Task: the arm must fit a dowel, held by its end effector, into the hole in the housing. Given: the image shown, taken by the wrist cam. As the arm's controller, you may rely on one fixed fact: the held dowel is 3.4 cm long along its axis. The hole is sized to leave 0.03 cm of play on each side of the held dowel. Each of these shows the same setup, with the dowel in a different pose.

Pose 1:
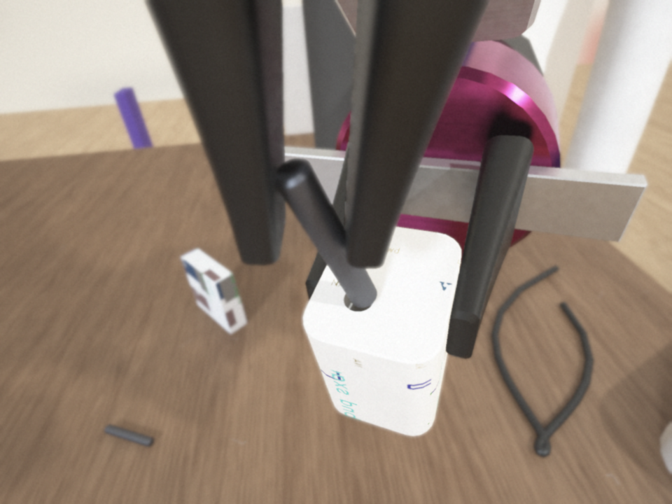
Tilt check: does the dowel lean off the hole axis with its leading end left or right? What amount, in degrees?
Right, 12°
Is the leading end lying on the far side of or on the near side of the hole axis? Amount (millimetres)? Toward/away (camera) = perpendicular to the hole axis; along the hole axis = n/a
Near side, 0.2 mm
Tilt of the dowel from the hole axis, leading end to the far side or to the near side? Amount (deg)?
Far side, 4°
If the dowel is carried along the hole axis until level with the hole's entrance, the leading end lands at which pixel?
[364, 298]
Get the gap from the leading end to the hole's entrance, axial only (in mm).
0.6 mm

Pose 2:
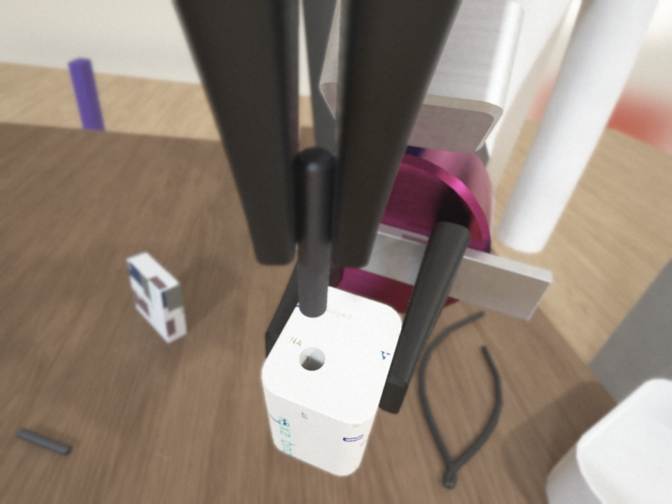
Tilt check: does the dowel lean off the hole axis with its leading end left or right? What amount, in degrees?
0°
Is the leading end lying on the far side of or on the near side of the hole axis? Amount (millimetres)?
0.0 mm
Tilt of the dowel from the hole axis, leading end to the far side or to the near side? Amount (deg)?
0°
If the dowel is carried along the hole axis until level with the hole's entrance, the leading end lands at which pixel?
[312, 358]
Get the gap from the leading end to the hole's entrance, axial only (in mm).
19.7 mm

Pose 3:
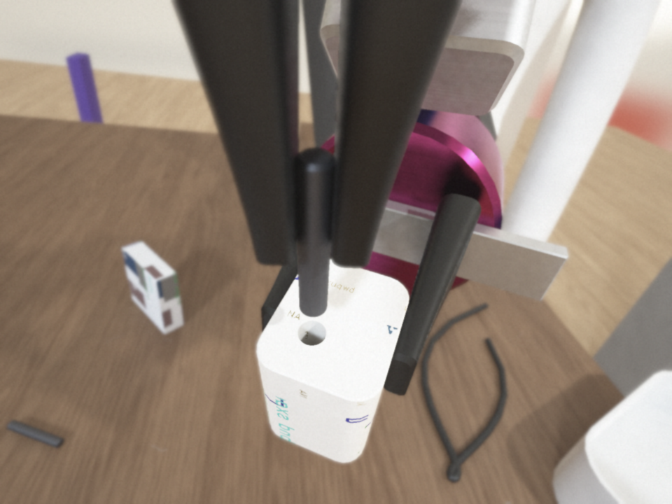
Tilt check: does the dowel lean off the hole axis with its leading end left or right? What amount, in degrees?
0°
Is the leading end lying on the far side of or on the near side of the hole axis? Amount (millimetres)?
Far side, 0.1 mm
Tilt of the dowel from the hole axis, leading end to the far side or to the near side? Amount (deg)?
0°
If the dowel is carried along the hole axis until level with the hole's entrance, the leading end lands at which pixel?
[312, 332]
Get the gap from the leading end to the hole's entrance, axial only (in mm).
8.9 mm

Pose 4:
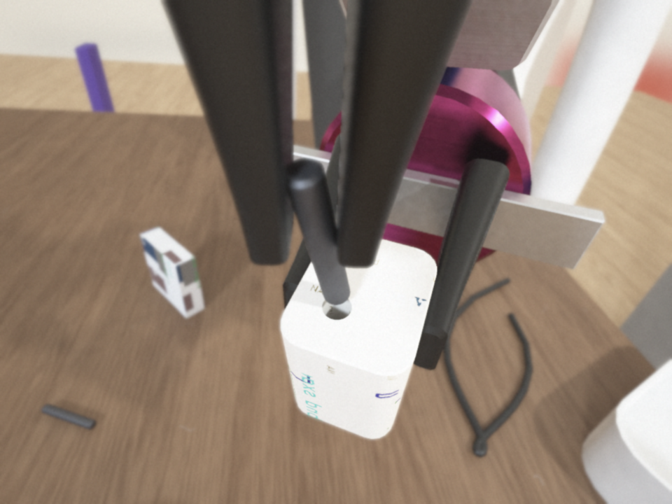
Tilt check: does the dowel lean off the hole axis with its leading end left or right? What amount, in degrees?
Right, 8°
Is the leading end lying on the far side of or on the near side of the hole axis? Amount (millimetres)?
Far side, 1.4 mm
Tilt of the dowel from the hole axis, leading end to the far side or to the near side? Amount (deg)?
Far side, 7°
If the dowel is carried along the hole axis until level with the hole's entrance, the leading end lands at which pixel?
[337, 301]
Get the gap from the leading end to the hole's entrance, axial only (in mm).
2.6 mm

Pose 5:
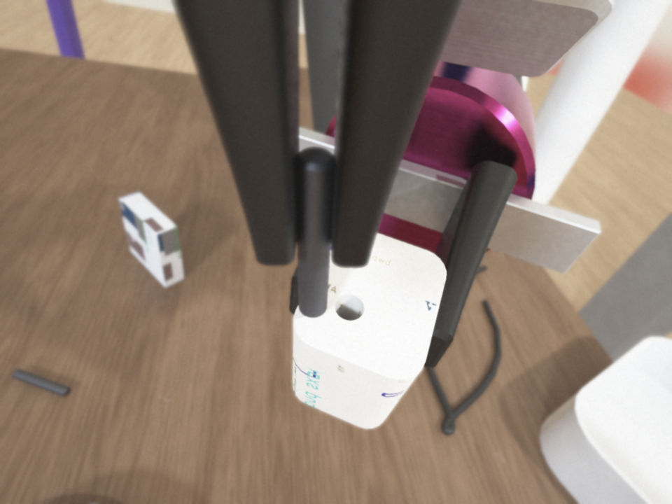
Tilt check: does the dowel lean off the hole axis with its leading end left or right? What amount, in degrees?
Right, 3°
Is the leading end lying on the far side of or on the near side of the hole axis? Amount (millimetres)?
Near side, 2.9 mm
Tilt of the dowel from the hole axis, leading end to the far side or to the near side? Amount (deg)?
Near side, 7°
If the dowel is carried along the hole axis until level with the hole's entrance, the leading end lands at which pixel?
[312, 313]
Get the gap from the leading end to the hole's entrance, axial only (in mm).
2.3 mm

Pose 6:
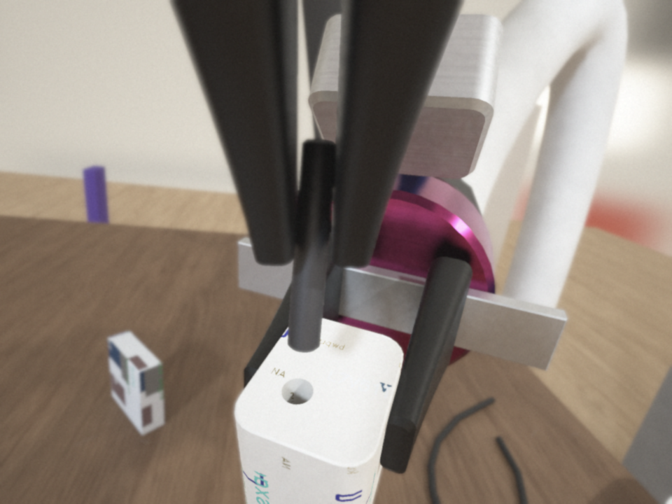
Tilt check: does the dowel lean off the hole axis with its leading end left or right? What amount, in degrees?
Left, 4°
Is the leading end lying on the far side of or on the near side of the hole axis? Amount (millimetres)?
Near side, 2.3 mm
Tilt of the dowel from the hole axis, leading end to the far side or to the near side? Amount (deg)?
Near side, 21°
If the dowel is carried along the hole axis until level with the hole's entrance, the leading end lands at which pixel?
[302, 400]
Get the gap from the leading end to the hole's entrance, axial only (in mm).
13.7 mm
